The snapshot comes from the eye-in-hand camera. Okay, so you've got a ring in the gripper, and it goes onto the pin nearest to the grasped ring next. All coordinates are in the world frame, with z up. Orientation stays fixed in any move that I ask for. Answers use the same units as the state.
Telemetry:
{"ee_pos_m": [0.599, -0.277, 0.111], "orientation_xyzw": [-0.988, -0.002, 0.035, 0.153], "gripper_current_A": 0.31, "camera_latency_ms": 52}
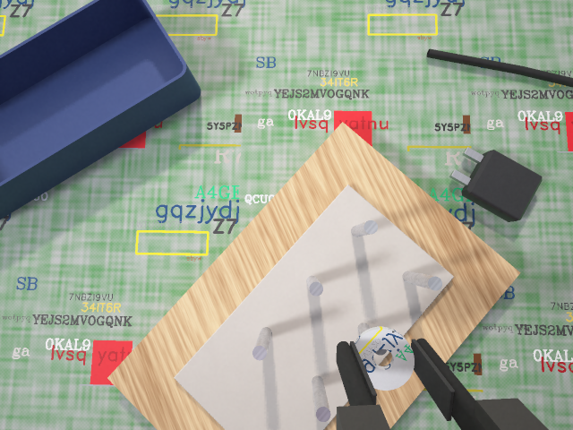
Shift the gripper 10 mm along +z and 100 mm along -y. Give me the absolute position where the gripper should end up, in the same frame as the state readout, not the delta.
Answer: [0.599, -0.377, 0.121]
